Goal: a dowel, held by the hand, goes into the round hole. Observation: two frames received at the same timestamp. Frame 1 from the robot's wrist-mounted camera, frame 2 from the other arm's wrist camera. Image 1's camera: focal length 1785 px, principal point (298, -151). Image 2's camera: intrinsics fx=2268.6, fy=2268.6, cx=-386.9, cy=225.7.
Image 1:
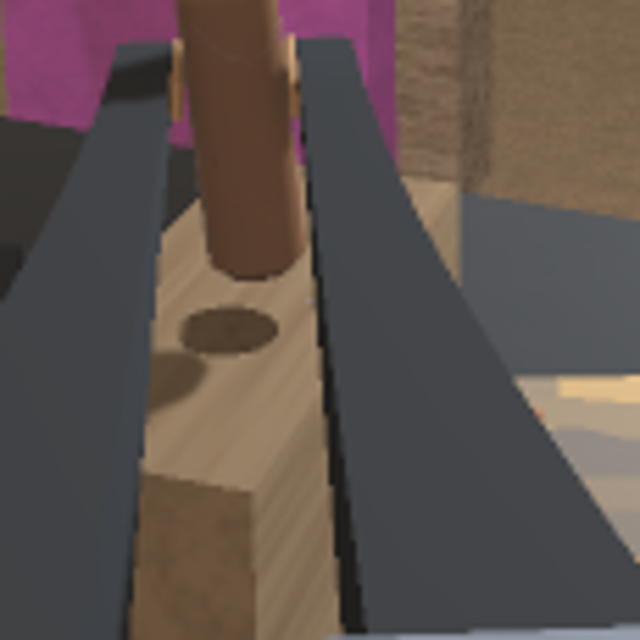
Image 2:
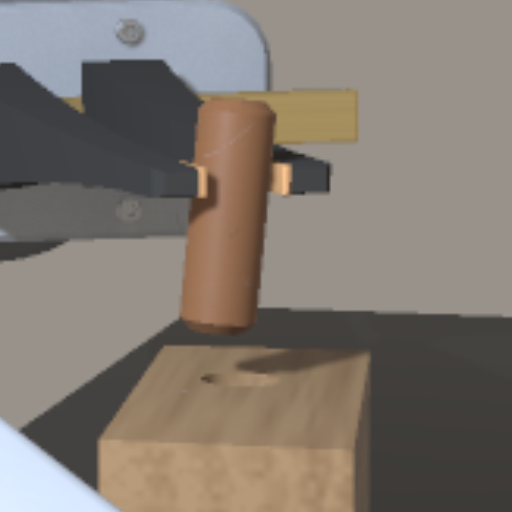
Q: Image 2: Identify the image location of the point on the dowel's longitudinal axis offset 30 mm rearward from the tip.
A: (236, 123)
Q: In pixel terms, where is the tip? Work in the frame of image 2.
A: (216, 330)
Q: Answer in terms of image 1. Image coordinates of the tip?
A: (259, 266)
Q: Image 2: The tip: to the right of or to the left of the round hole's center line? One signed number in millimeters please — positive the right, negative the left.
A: -3.4
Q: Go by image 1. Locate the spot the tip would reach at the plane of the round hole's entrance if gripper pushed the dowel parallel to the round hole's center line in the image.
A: (260, 327)
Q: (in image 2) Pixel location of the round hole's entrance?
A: (241, 379)
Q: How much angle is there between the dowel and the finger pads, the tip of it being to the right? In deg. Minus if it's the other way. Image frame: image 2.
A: -5
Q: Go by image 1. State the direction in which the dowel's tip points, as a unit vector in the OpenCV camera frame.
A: [0.11, 0.97, 0.21]
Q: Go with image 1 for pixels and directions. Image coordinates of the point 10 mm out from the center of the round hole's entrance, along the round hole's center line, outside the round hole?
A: (224, 246)
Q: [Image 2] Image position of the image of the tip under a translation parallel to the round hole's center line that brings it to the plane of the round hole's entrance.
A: (216, 380)
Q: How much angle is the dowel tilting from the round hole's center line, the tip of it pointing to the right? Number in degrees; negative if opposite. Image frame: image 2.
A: -5
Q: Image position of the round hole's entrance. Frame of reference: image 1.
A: (226, 330)
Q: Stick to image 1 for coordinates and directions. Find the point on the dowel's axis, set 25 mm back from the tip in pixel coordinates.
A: (232, 49)
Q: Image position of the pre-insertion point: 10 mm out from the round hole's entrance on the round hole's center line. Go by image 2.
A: (241, 310)
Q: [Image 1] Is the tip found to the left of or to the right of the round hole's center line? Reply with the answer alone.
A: Right
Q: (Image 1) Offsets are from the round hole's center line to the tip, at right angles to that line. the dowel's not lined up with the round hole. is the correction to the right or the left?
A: to the left
